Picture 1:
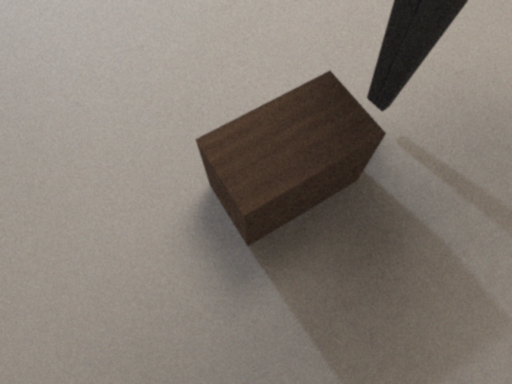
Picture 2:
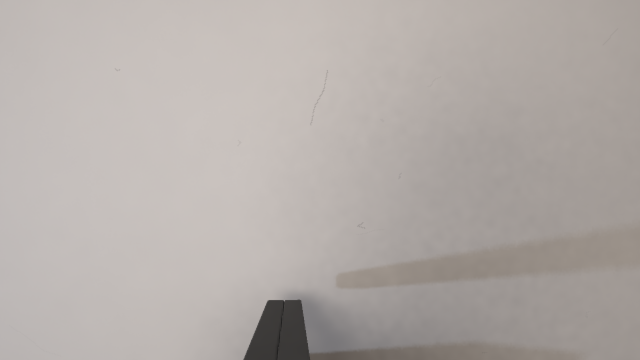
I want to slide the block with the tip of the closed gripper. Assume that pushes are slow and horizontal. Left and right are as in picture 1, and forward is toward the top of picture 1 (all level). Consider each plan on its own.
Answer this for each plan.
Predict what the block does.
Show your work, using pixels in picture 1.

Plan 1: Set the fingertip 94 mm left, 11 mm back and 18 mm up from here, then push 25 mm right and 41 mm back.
Center of mass: [286, 162]
Path: [216, 100] to [263, 167]
Looking along the push, its line passes 14 mm right of the center of mass.
Pushing on the right turns it counterclockwise.
Answer: It slides, and turns counterclockwise by about 30° (seen from above).

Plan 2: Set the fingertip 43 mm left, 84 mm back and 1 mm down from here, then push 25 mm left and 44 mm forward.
Center of mass: [286, 162]
Path: [314, 240] to [264, 163]
Looking along the push, its line passes 7 mm left of the center of mass.
Pushing on the left turns it clockwise.
Answer: It slides, and turns clockwise by about 25° (seen from above).

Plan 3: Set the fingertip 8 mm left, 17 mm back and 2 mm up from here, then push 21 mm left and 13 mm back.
Center of mass: [286, 162]
Path: [368, 124] to [334, 144]
Looking along the push, its line passes 1 mm left of the center of mass.
That leaves almost no lever to turn it.
Answer: It slides along with almost no turn.
